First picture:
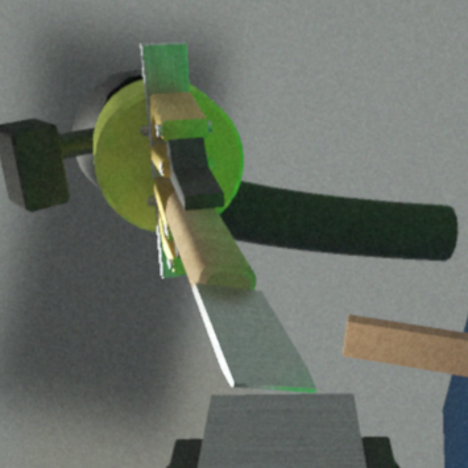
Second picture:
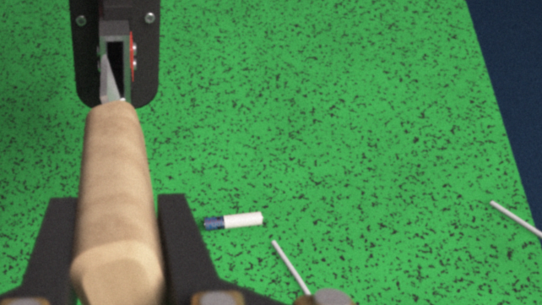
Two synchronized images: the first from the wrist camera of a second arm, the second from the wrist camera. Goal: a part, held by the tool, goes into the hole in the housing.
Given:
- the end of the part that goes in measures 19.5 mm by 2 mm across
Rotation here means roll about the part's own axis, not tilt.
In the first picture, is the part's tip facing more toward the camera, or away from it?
toward

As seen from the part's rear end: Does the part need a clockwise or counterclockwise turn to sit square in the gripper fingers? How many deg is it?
clockwise, 16°

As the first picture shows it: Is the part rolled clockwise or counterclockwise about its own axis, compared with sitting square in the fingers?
clockwise

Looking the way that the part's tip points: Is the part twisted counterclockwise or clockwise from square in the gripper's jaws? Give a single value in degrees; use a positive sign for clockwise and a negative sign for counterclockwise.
-16

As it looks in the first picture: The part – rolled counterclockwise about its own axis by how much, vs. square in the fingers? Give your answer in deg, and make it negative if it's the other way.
-16
